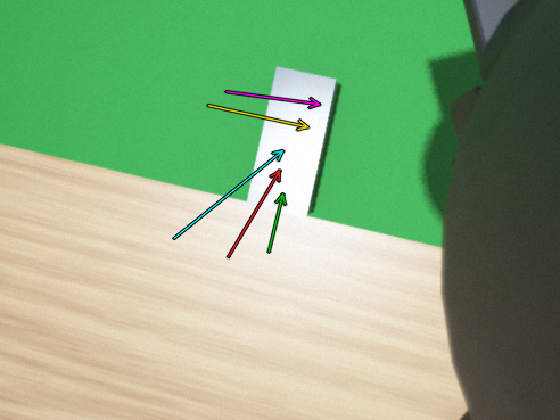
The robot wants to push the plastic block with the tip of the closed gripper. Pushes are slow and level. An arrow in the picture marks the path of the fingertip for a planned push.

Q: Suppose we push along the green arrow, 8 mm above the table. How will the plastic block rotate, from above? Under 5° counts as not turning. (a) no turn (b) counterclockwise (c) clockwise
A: a
